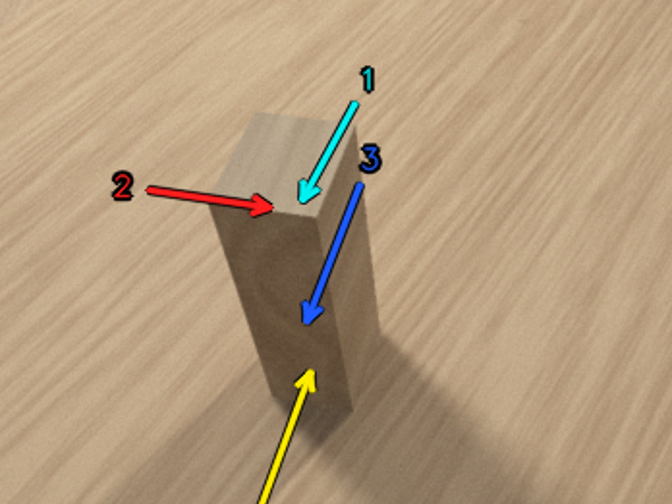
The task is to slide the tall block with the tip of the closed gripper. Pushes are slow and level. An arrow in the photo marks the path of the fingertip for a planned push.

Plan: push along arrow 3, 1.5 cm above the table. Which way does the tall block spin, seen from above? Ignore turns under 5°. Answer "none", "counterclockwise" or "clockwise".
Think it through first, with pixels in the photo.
The push goes from [359, 185] to [307, 320].
In the photo, it goes mostly down.
The center of mass is at [308, 276]. Projected to the push's height, it's at [320, 328].
The push's line passes left of the center of mass.
Pushing down, left of the center of mass, turns it counterclockwise.
Answer: counterclockwise
